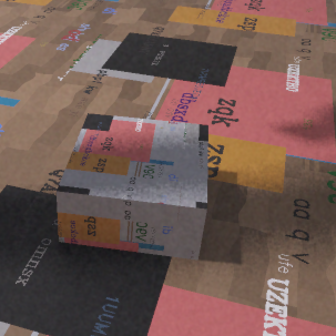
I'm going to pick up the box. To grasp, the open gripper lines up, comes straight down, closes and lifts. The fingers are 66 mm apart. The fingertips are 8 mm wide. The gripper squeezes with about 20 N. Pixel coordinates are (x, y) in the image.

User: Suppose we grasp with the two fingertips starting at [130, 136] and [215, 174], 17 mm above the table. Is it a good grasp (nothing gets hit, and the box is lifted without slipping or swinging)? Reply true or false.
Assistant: false
